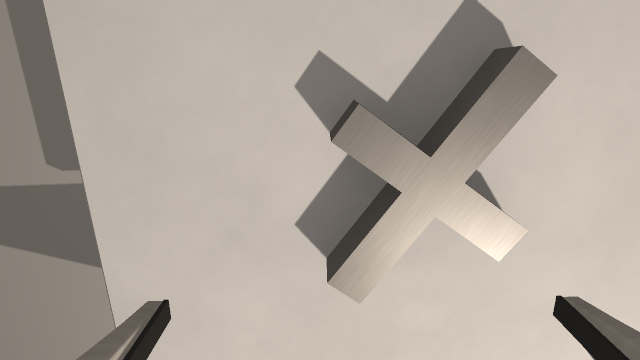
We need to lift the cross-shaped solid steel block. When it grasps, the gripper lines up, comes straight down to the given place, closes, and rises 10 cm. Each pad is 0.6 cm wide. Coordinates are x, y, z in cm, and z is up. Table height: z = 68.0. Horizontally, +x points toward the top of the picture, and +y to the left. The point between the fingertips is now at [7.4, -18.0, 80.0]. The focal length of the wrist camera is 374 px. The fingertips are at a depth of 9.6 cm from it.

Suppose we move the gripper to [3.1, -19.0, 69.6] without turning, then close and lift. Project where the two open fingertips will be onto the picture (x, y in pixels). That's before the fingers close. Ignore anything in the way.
[268, 260] and [444, 258]

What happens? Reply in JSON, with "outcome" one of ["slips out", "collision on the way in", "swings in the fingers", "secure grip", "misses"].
{"outcome": "swings in the fingers"}

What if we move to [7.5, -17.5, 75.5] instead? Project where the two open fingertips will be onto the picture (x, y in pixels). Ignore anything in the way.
[202, 232] and [466, 229]

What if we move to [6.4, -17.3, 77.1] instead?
[186, 282] and [475, 279]

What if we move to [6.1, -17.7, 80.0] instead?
[166, 351] and [535, 347]

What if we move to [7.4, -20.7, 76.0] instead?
[288, 239] and [560, 236]

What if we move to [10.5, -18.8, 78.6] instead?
[206, 177] and [571, 173]
